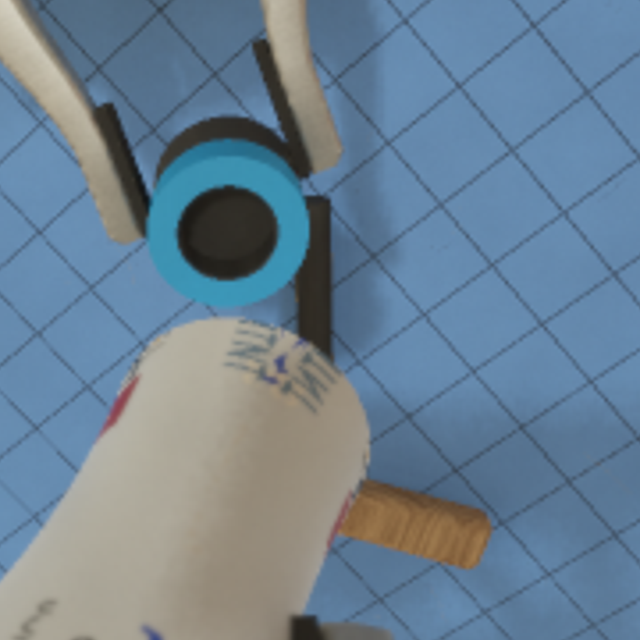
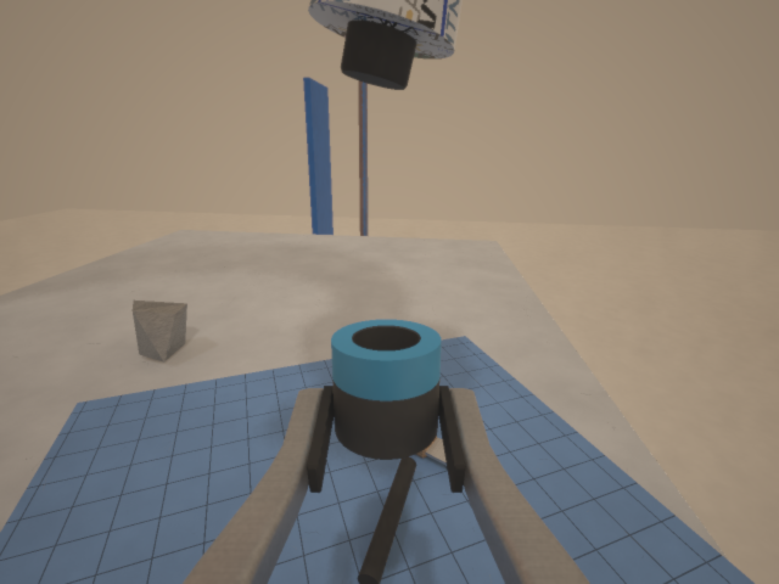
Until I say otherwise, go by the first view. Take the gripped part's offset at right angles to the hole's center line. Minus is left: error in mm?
3 mm
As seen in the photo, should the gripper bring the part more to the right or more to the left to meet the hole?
It should bring it more to the left.
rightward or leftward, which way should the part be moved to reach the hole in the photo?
leftward
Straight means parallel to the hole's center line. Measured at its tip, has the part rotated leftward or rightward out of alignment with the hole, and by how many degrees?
Rightward, 14°
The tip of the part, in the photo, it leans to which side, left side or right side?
right
